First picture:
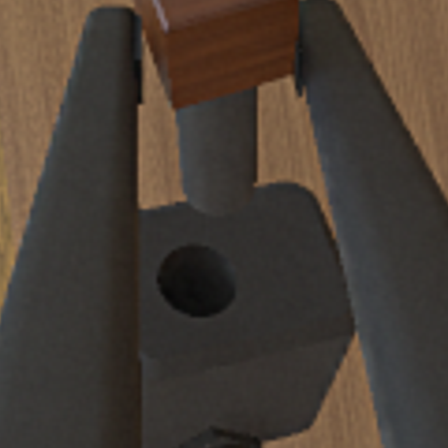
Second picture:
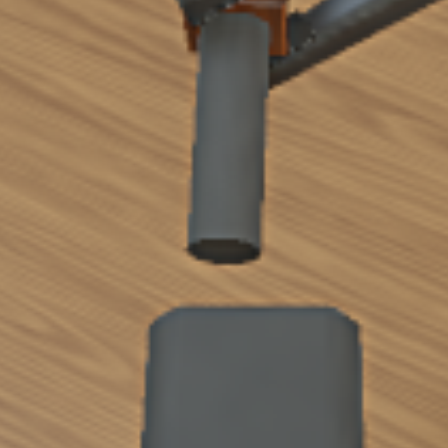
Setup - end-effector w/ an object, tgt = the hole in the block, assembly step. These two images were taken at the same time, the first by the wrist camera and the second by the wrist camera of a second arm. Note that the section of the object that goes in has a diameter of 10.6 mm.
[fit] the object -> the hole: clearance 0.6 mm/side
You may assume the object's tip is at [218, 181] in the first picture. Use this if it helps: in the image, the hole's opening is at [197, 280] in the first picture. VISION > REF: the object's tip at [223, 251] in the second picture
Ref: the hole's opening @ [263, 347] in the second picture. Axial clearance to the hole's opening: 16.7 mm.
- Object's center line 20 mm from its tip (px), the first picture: [216, 109]
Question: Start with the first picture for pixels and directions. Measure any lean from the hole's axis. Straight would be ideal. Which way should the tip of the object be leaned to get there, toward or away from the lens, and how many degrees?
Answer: Toward the lens, 7°
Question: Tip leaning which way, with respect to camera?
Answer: Away from the camera.
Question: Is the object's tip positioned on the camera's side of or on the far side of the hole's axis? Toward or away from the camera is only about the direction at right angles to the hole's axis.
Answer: Far side
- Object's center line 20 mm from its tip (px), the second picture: [230, 124]
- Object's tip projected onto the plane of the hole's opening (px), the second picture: [220, 356]
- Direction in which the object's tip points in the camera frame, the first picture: [0.05, 0.59, 0.80]
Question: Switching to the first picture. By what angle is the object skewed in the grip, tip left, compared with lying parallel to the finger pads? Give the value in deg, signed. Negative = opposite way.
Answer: -1
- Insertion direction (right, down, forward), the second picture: [0.00, 0.86, -0.51]
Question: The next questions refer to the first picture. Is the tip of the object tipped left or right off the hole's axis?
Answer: Right
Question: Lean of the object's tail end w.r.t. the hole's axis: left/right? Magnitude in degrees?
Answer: 8° left
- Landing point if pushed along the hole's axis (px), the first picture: [202, 242]
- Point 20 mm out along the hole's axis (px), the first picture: [218, 208]
